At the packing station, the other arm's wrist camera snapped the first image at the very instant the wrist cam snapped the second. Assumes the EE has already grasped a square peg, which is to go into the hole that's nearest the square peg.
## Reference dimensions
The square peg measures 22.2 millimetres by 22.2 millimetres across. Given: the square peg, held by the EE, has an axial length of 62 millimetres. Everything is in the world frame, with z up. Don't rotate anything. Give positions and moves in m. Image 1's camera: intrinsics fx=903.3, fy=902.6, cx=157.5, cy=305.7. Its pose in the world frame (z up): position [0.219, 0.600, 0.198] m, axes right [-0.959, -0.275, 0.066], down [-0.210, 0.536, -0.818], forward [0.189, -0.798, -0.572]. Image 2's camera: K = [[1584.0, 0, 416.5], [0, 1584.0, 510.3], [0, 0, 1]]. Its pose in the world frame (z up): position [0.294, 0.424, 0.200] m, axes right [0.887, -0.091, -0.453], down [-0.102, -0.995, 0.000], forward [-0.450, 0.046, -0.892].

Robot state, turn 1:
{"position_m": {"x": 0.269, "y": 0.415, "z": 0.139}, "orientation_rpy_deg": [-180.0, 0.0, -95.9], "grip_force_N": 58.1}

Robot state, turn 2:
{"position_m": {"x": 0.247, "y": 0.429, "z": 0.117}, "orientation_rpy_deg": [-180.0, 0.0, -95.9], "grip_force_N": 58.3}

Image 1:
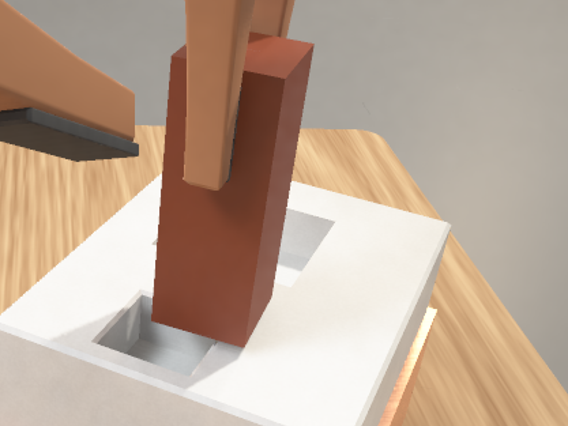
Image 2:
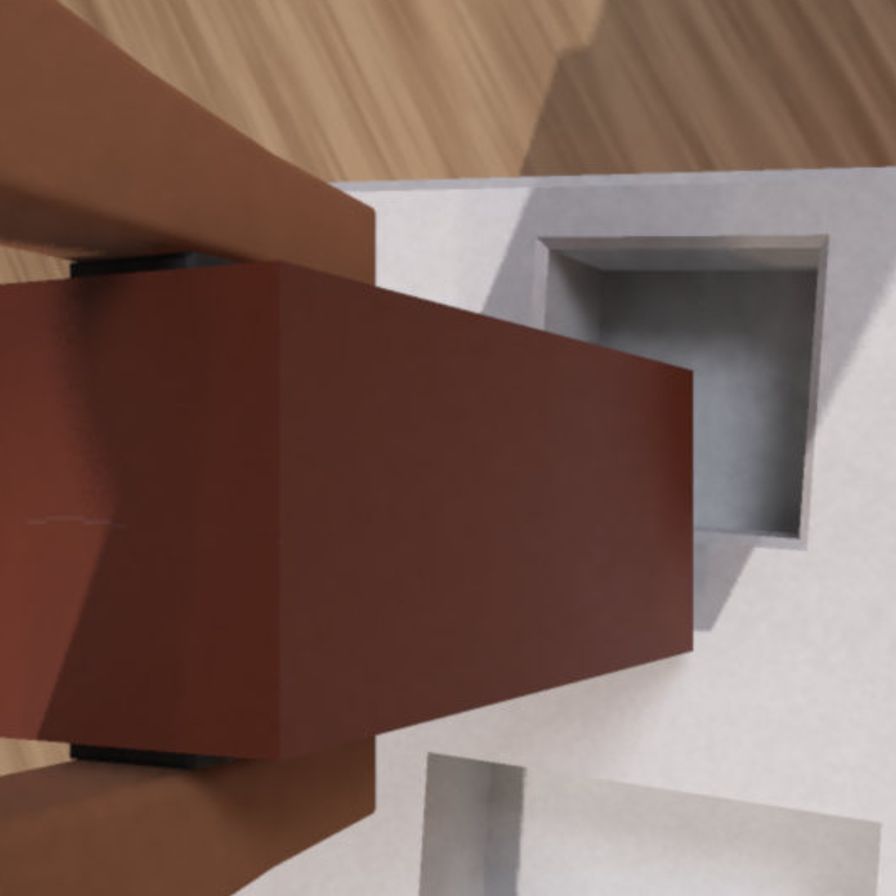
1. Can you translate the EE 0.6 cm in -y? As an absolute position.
{"x": 0.247, "y": 0.423, "z": 0.117}
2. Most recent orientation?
[-180.0, 0.0, -95.9]
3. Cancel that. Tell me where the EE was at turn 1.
{"x": 0.269, "y": 0.415, "z": 0.139}
